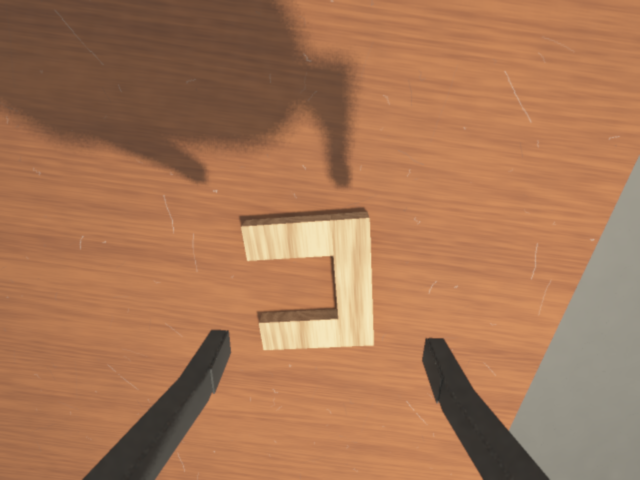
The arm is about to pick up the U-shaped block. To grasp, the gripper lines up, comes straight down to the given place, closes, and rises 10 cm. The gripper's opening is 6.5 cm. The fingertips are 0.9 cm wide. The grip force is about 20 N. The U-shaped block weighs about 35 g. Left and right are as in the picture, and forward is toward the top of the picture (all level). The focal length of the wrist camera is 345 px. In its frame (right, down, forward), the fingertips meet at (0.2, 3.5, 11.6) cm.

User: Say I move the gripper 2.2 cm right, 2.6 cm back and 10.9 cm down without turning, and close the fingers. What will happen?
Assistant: It's held firmly, and lifts cleanly.

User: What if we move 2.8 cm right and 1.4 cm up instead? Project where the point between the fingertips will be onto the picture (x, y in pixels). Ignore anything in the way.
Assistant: (420, 378)

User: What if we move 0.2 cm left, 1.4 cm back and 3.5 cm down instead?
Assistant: (322, 317)

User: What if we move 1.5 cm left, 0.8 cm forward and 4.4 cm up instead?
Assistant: (250, 450)

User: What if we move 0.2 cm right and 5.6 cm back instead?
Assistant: (329, 458)
